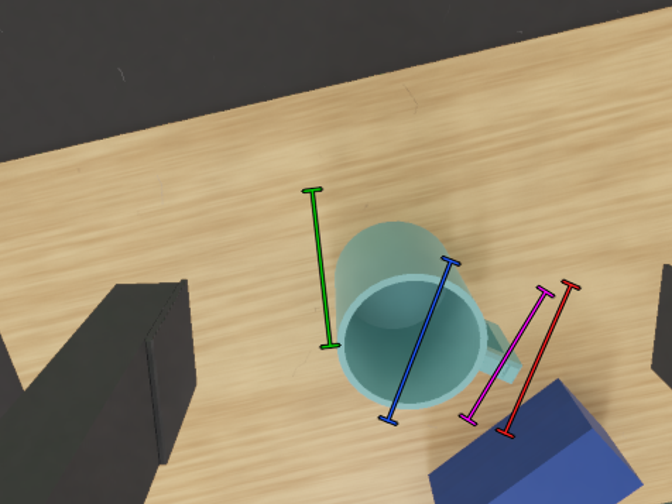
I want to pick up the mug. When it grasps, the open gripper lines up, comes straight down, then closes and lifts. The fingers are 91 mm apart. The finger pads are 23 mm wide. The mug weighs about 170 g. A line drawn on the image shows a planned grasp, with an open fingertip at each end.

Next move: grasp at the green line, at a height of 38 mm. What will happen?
A finger catches its edge, and pushes it aside.
